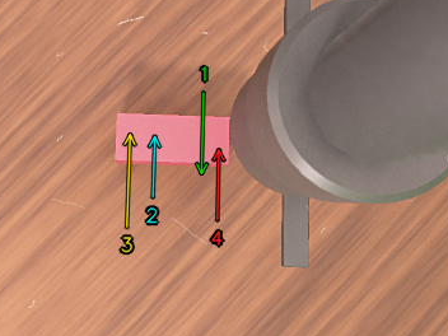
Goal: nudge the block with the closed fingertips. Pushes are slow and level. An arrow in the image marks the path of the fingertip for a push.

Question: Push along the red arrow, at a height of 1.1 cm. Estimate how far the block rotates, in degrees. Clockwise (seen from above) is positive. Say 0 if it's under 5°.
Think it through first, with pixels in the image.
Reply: The push goes from (217, 220) to (218, 150).
In the image, it goes mostly up.
The center of mass is at (170, 141).
The push's line passes right of the center of mass.
Pushing up, right of the center of mass, turns it counterclockwise.
Answer: -21
